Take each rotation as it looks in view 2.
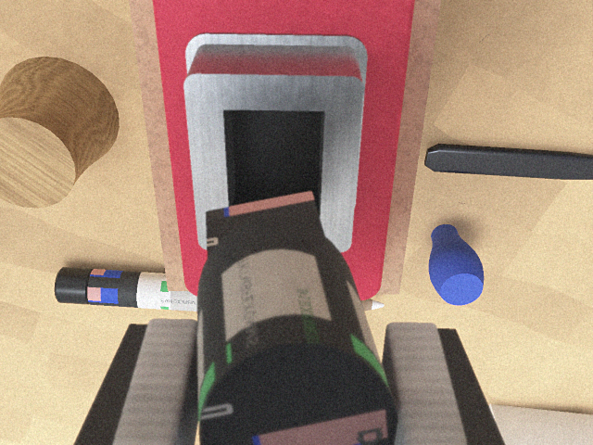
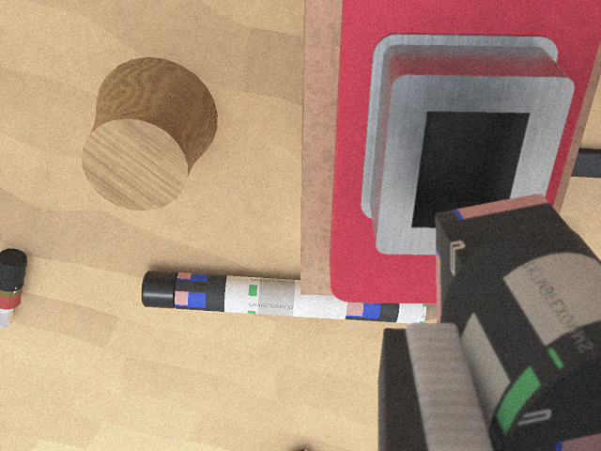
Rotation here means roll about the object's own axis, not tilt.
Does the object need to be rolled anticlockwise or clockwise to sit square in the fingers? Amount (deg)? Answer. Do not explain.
Clockwise, 9 degrees
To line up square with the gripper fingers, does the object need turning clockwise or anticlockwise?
Clockwise
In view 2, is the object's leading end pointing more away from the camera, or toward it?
Away
